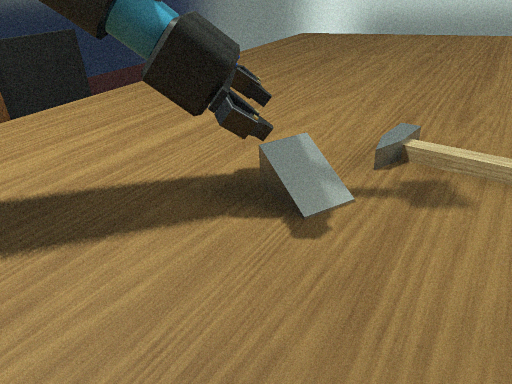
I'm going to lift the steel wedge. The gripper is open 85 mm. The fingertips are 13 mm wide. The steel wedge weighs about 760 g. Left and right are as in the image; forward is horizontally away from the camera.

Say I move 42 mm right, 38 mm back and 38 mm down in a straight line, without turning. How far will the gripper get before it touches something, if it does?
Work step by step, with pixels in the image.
Path of the gripper's tip: [267, 115] to [319, 169]
Height above the table: 72 mm to 34 mm
After 43 mm, a finger hits the steel wedge at [292, 136].
Answer: About 43 mm
